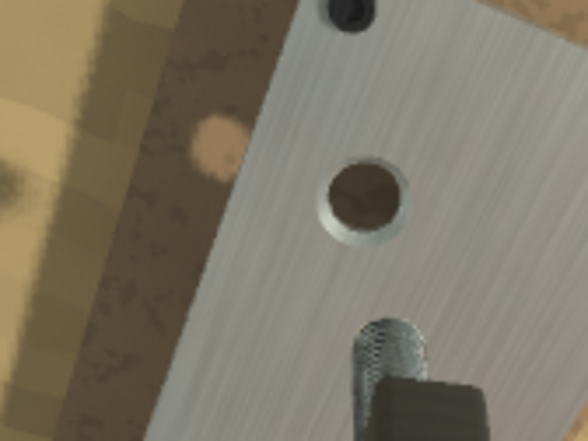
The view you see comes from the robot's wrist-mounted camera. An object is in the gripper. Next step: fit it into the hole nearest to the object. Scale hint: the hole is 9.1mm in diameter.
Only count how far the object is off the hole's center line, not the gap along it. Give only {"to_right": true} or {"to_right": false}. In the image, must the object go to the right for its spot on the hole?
{"to_right": false}

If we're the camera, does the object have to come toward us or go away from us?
toward us

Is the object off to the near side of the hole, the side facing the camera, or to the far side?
far

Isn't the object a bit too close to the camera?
No
